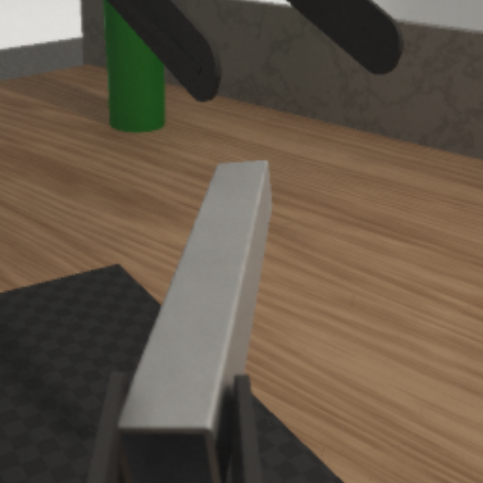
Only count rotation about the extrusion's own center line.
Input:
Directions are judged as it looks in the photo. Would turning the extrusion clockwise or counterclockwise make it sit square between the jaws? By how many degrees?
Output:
9 degrees clockwise
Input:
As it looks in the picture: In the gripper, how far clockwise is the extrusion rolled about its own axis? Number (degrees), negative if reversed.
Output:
-9
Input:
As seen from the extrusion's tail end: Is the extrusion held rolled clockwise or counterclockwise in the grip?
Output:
counterclockwise
